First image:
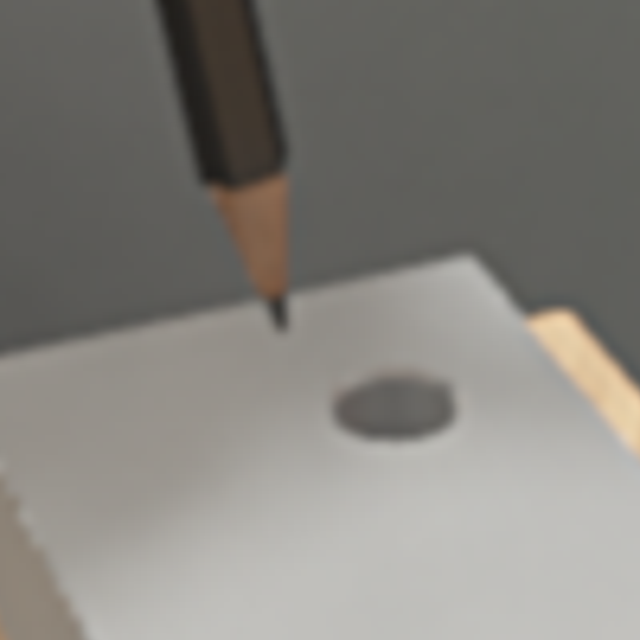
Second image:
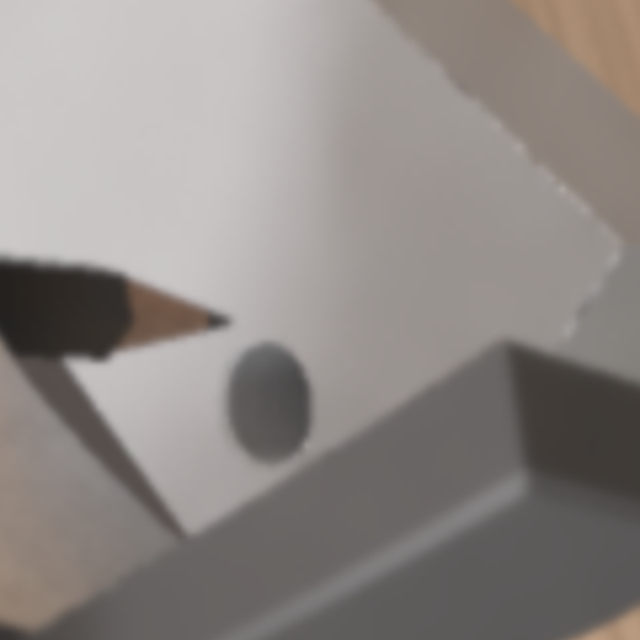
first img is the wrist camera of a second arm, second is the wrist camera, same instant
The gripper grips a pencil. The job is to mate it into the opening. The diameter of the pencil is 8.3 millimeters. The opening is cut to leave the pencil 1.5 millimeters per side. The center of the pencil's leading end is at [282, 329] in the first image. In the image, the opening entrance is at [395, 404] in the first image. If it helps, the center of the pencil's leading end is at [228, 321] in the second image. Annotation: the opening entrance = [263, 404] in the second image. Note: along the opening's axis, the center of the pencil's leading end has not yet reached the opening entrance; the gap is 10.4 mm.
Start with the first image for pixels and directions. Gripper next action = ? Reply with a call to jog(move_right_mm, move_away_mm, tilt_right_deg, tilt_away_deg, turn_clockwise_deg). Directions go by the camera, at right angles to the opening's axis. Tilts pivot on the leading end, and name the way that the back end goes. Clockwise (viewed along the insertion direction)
jog(9.8, 3.5, 9, 0, 0)
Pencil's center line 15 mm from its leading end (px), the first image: [247, 179]
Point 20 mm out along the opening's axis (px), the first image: [391, 209]
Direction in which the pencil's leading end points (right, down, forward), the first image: [0.17, 0.79, 0.60]
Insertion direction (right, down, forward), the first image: [0.01, 0.80, 0.60]
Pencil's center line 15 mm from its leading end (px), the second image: [106, 312]
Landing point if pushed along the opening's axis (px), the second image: [316, 318]
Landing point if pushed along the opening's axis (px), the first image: [286, 429]

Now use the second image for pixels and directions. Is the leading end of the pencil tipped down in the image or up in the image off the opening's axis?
Down

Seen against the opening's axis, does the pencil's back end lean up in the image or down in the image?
Up
